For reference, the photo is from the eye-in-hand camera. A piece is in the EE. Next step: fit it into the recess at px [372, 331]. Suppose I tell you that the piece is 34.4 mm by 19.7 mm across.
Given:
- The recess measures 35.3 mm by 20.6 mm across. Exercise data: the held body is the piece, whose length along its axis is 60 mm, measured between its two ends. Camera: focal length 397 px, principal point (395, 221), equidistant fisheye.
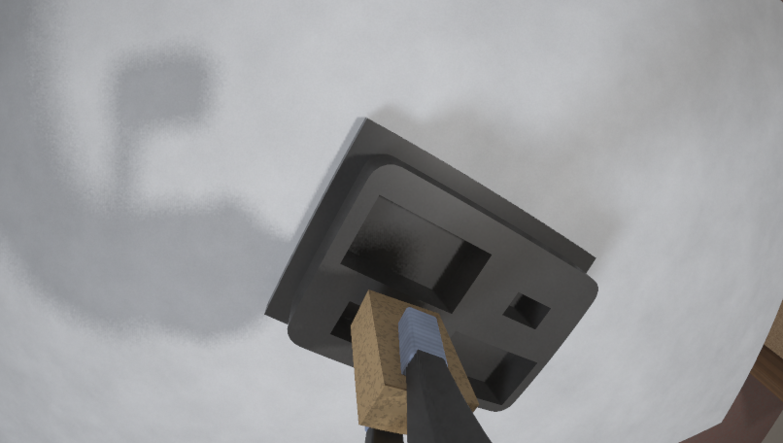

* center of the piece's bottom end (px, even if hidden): (395, 319)
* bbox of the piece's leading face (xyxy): [351, 290, 437, 345]
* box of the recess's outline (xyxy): [329, 301, 414, 358]
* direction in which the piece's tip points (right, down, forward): [-0.14, -0.32, 0.94]
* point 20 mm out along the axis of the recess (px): (376, 357)
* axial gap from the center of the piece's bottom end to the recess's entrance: 10.0 mm
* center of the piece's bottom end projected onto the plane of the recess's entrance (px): (392, 308)
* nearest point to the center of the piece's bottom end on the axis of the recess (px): (374, 343)
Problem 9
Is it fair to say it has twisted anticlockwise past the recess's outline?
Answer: Yes
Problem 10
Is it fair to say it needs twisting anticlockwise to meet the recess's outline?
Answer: No
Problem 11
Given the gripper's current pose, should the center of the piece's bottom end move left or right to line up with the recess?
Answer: left
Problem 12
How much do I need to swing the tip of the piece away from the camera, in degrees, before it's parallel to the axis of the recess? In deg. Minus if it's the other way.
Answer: 0
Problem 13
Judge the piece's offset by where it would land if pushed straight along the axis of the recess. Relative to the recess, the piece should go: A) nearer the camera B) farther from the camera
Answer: B
